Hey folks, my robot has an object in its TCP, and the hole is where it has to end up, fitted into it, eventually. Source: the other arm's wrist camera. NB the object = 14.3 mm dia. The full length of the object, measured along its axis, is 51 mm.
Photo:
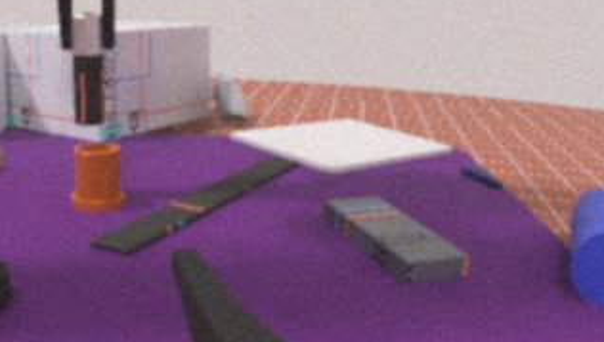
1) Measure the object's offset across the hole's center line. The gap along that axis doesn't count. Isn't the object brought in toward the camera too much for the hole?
No
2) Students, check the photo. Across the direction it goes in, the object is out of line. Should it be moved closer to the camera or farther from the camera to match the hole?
Closer
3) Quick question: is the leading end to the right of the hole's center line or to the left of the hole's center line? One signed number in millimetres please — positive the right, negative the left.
-3
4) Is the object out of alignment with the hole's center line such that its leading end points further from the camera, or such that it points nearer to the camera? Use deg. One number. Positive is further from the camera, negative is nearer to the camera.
0
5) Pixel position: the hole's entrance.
(96, 147)
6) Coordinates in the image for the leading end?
(89, 123)
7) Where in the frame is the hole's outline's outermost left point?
(78, 148)
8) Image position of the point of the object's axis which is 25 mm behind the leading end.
(88, 69)
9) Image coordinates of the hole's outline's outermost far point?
(96, 143)
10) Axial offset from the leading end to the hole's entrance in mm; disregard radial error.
8 mm
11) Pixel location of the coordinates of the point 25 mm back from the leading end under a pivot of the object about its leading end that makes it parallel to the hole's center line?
(88, 69)
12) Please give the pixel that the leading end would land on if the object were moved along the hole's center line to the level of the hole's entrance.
(90, 140)
